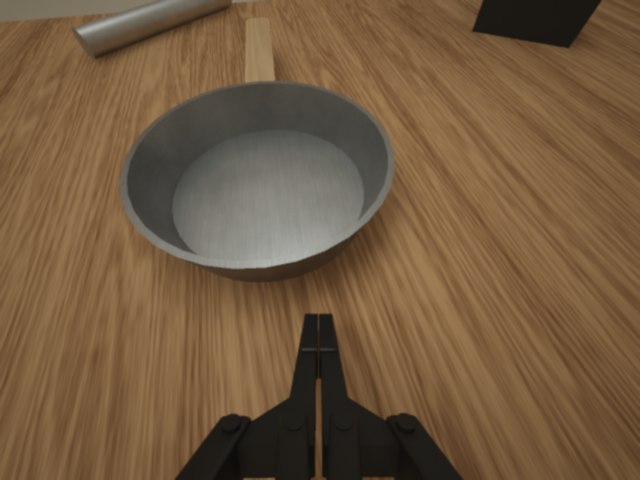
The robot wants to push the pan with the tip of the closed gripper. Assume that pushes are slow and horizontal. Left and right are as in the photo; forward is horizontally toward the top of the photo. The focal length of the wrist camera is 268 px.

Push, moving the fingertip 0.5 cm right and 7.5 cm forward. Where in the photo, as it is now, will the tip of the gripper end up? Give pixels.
(328, 197)

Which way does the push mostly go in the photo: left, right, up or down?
up

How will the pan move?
It slides, and turns counterclockwise by about 20° (seen from above).
